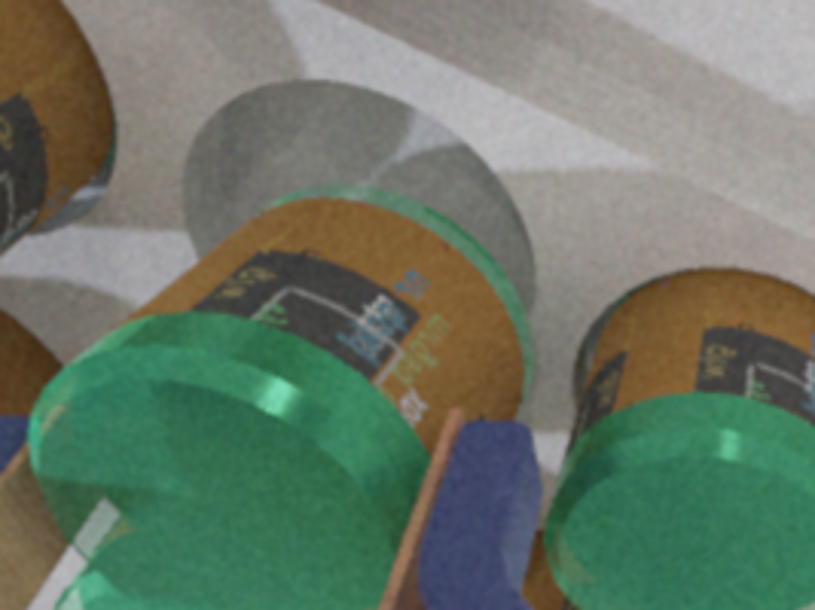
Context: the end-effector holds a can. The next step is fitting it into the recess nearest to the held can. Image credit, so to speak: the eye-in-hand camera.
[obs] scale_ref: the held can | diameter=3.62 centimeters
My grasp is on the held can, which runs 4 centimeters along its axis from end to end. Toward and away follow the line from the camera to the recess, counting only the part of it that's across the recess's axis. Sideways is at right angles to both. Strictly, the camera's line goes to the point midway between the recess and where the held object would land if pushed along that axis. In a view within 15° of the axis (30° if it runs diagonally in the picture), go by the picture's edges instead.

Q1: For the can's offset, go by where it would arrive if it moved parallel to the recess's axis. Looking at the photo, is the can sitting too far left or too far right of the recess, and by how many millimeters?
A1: Too far right, 6.7 mm
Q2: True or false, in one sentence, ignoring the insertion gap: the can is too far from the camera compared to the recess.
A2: True, it is too far from the camera.
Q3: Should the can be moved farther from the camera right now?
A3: No
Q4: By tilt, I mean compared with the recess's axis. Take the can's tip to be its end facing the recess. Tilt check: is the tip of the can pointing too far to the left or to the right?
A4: right
